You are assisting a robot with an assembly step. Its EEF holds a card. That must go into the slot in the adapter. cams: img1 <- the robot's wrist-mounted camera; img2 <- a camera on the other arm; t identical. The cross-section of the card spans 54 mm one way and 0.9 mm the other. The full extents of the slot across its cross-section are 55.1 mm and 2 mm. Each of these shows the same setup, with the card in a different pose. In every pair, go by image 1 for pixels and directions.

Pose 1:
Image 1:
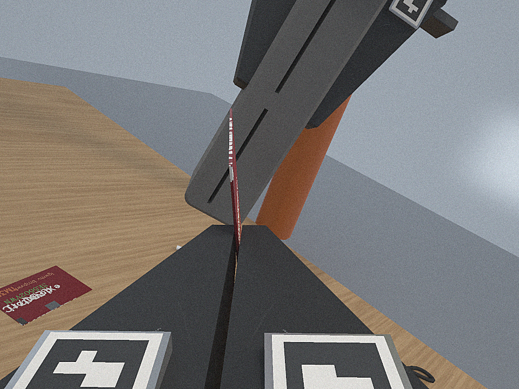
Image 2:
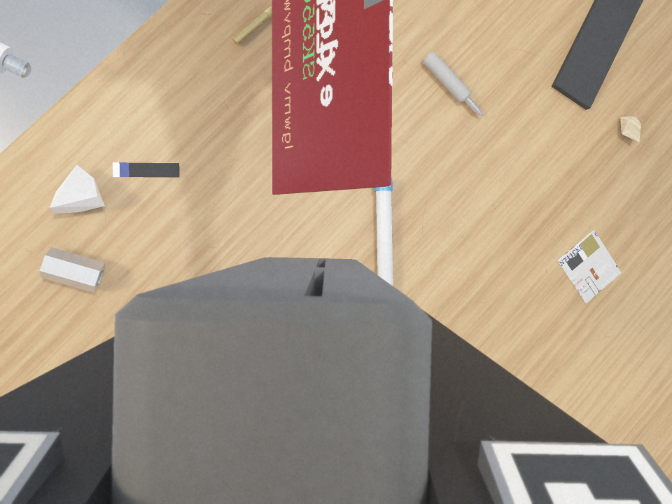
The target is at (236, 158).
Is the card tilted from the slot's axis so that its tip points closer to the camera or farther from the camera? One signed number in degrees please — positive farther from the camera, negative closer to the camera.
1.0

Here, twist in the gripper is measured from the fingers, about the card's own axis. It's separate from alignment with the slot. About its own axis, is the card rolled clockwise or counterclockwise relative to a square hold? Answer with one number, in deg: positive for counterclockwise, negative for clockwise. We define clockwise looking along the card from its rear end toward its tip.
4.0

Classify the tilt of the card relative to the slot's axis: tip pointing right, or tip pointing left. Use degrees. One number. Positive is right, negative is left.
-1.9

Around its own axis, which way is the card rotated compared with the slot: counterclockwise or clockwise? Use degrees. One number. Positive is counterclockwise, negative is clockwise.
34.7
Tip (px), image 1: (235, 169)
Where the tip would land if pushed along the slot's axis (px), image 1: (236, 157)

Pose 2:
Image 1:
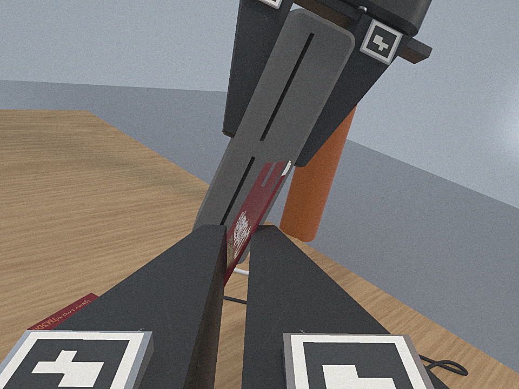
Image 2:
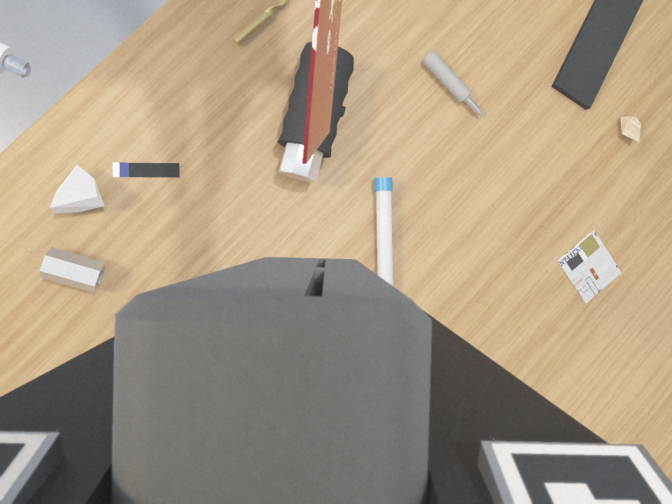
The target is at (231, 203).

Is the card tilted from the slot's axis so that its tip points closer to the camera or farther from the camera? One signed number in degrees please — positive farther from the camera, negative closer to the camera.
18.3

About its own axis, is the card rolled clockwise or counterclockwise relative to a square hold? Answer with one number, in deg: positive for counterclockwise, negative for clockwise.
-27.8

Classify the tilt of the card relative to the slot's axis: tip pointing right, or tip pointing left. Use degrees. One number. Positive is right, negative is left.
-0.9

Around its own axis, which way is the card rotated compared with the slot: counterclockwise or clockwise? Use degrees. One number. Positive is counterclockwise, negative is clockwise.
-4.3
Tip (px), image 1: (237, 216)
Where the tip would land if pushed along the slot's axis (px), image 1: (240, 192)

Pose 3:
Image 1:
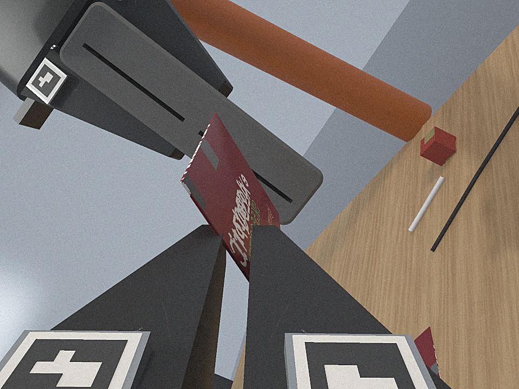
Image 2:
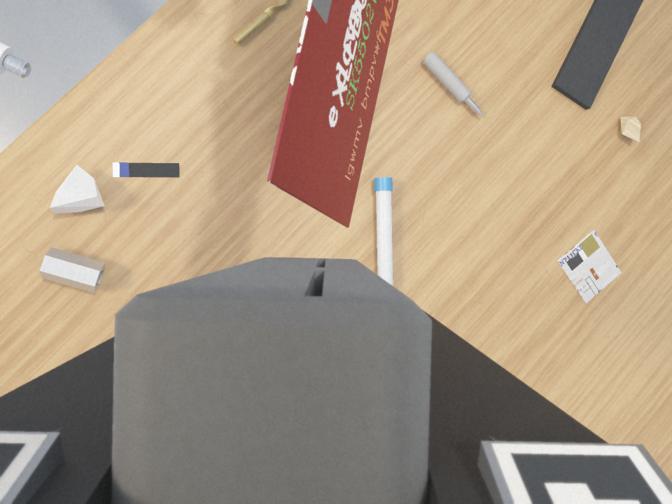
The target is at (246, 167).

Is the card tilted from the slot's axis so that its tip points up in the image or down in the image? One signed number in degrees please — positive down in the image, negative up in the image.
-12.1

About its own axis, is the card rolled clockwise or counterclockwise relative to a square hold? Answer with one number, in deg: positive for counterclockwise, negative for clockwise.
30.9

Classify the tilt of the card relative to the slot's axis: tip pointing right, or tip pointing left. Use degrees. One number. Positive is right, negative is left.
2.2

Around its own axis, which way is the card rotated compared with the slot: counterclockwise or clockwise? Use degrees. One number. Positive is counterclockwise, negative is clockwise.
-22.2
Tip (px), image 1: (248, 165)
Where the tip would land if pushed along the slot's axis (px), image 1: (247, 162)

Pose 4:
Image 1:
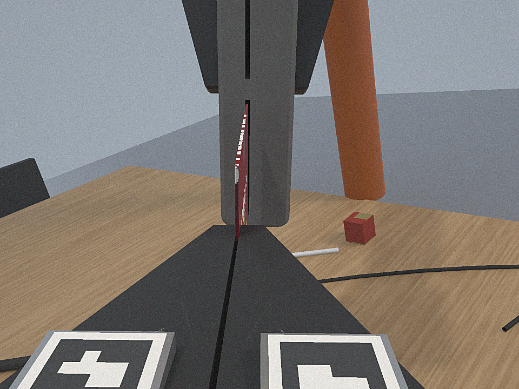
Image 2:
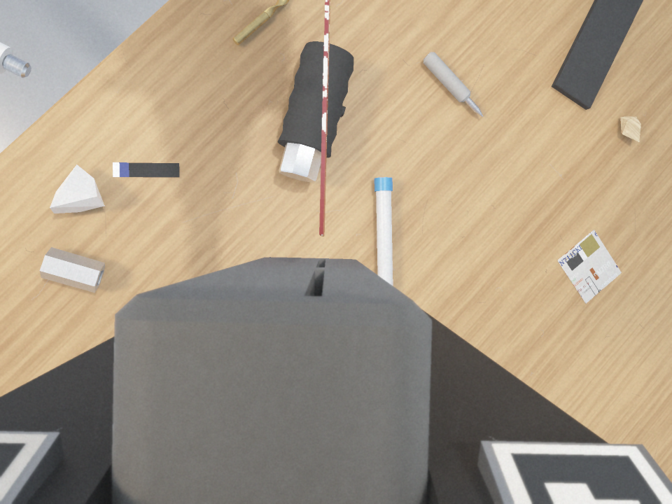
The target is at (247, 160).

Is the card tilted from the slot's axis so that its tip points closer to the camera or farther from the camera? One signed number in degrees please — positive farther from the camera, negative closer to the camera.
0.0

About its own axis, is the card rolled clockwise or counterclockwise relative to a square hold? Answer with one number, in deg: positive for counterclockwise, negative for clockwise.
0.0

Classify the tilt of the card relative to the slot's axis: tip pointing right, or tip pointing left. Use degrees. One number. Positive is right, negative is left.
0.0

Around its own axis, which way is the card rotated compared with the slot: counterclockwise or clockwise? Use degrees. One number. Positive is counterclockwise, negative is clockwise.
0.0
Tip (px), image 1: (246, 165)
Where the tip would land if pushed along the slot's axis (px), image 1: (247, 160)

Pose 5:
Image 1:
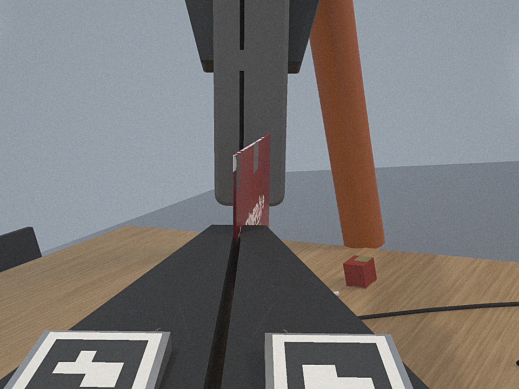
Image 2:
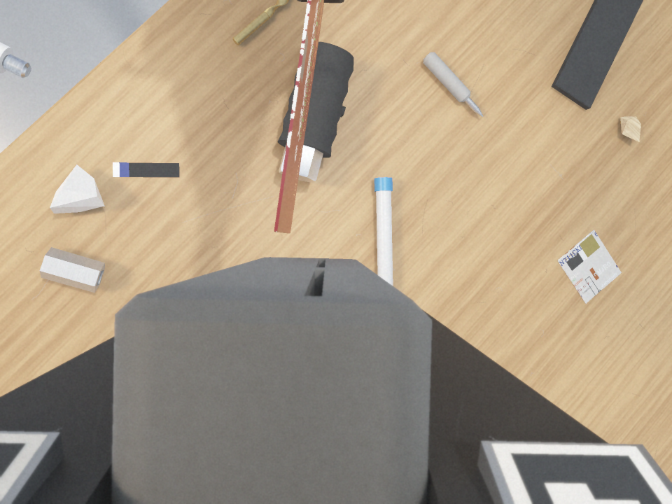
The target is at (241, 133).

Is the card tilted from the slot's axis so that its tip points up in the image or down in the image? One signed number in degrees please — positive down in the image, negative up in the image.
0.2

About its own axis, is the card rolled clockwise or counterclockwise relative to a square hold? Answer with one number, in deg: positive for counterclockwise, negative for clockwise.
0.0

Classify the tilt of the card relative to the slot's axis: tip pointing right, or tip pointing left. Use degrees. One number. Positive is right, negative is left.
7.0

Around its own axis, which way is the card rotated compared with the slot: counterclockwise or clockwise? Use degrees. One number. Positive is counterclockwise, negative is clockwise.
0.0
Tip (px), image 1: (268, 194)
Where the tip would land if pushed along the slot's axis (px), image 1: (268, 191)
